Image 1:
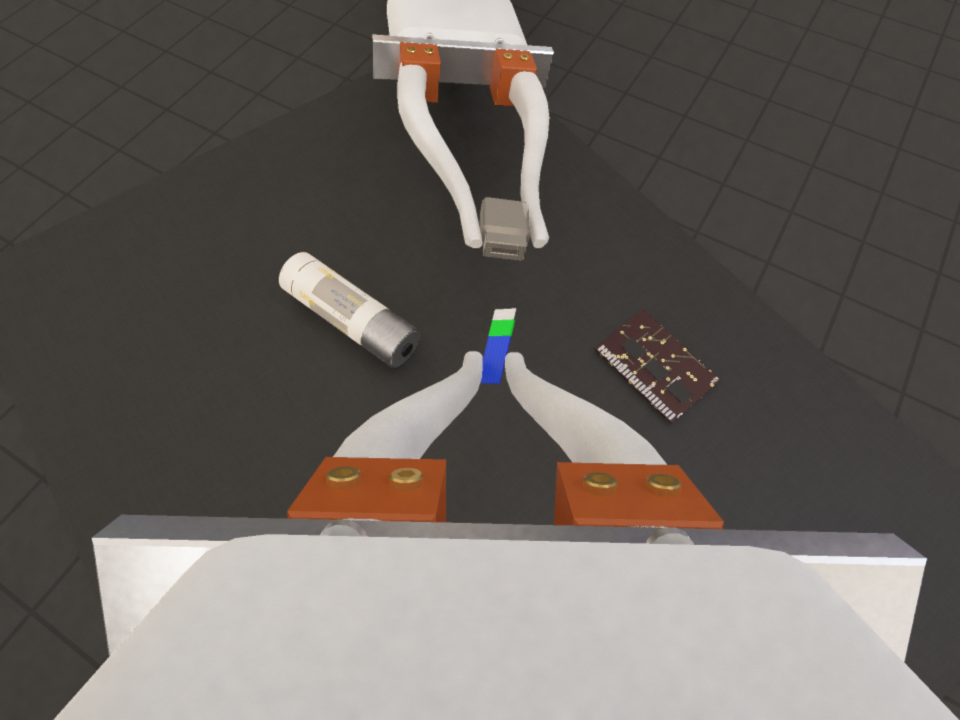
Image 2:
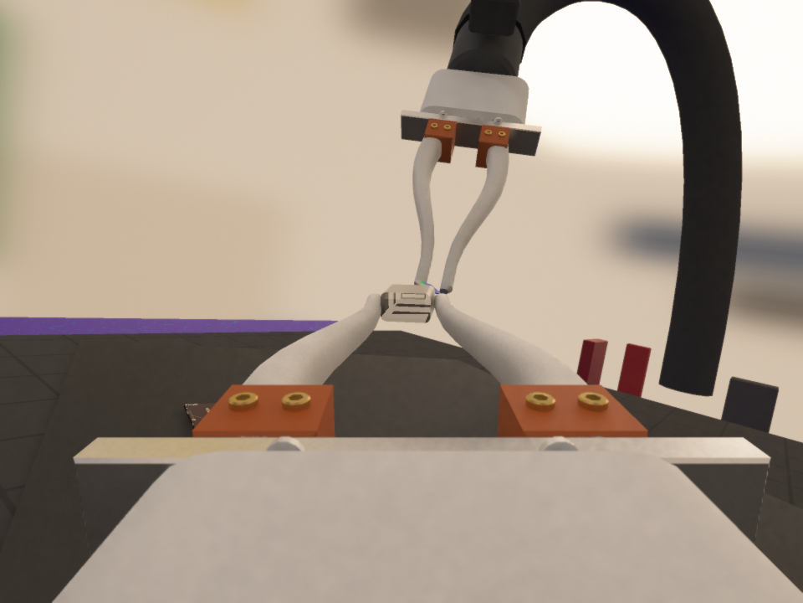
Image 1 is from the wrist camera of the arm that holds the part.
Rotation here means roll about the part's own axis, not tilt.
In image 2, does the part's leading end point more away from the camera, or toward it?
toward
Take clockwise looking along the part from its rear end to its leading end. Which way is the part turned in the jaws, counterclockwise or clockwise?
counterclockwise
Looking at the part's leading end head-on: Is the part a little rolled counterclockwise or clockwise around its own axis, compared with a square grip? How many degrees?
30 deg clockwise
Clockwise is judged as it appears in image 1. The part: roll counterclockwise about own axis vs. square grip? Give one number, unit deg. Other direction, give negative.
30
